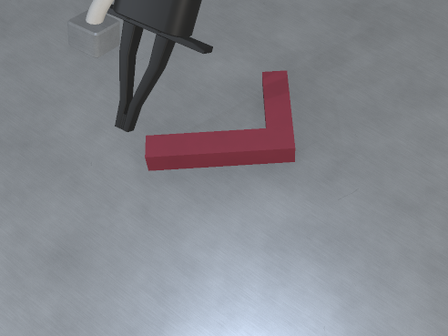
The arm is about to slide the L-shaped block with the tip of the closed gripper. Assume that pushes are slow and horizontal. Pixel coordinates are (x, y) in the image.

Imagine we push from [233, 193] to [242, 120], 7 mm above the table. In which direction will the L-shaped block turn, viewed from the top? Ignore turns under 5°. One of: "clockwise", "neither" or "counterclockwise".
neither
